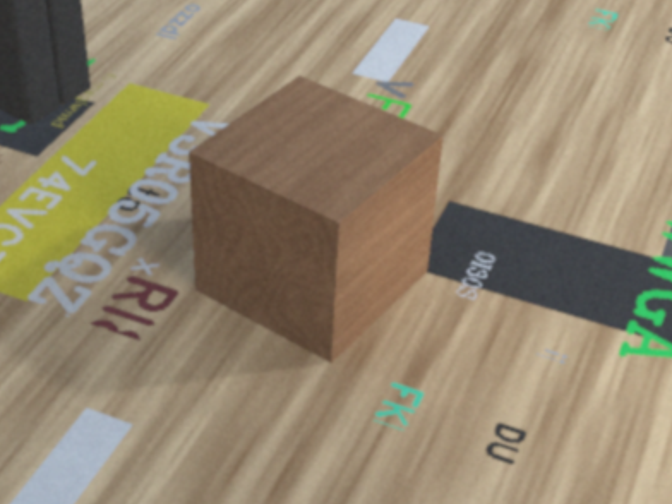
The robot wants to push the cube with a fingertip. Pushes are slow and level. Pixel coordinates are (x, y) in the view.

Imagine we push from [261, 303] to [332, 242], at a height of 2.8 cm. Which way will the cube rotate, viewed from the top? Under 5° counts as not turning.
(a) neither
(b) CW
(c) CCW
c
